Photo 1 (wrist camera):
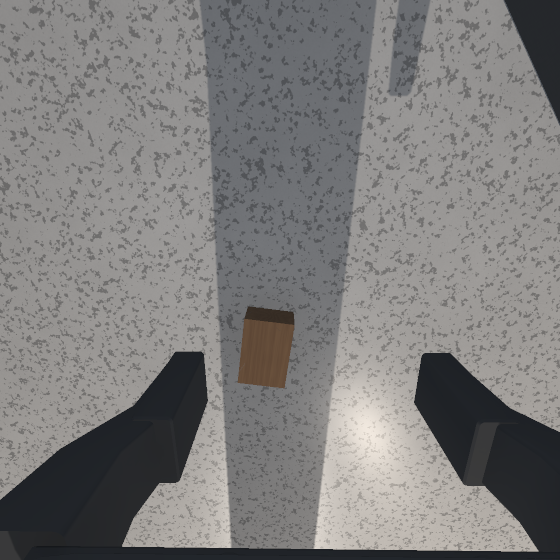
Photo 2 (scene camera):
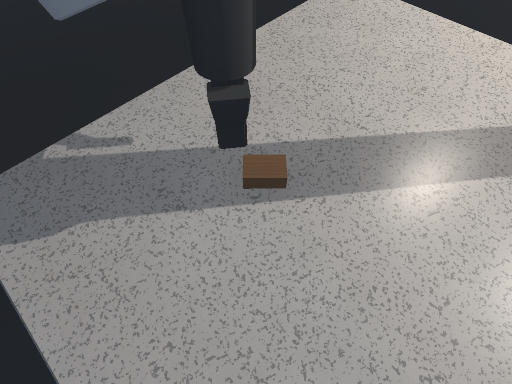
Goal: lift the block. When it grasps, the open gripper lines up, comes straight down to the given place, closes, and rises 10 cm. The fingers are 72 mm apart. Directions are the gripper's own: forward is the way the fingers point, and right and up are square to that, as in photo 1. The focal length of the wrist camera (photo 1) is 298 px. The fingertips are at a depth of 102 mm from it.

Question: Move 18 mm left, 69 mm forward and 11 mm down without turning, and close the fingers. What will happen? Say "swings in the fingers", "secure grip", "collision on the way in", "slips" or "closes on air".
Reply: secure grip

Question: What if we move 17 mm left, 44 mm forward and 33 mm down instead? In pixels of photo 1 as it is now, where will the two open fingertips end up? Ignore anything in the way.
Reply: [197, 380] and [337, 381]

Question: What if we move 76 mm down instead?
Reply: [219, 532] and [391, 534]

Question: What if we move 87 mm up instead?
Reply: [181, 85] and [464, 85]

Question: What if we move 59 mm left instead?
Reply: [36, 376] and [244, 377]
